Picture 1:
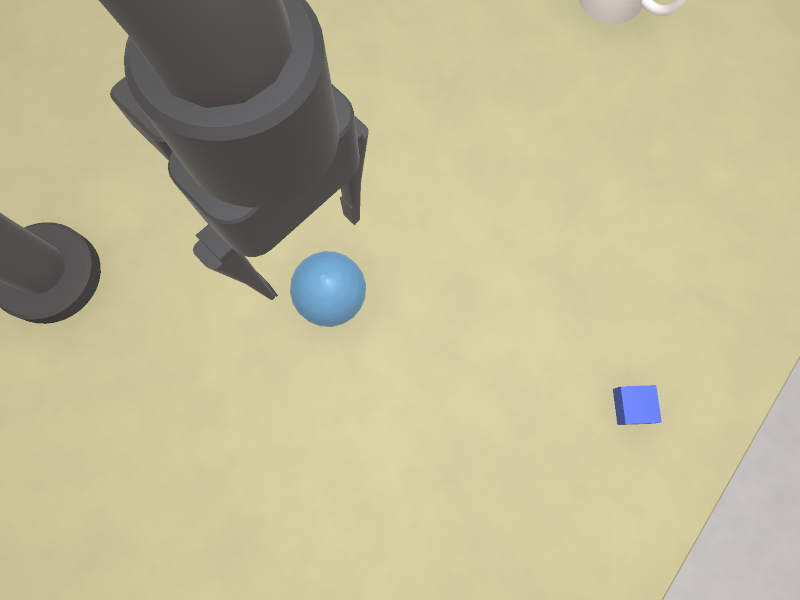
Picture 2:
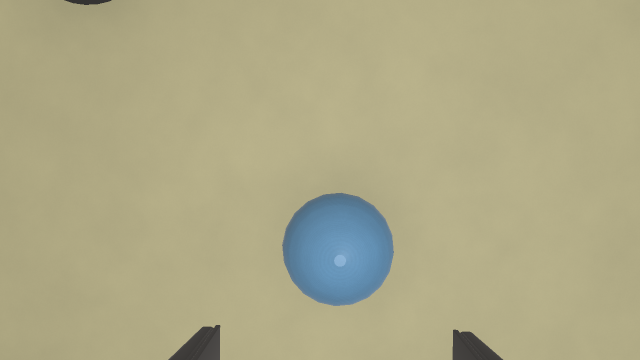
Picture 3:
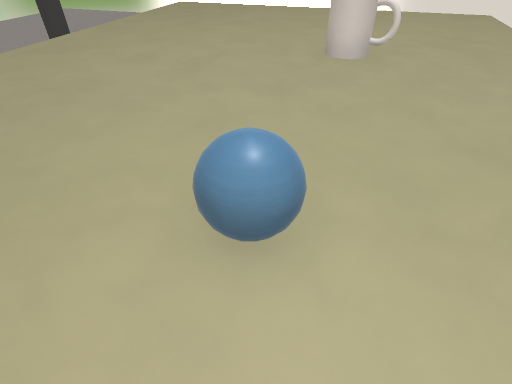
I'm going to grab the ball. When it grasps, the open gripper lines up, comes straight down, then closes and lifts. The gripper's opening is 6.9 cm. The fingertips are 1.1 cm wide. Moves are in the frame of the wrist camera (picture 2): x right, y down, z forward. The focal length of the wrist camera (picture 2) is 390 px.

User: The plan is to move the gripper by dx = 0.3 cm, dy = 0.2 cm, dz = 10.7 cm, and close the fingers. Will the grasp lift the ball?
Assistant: Yes.
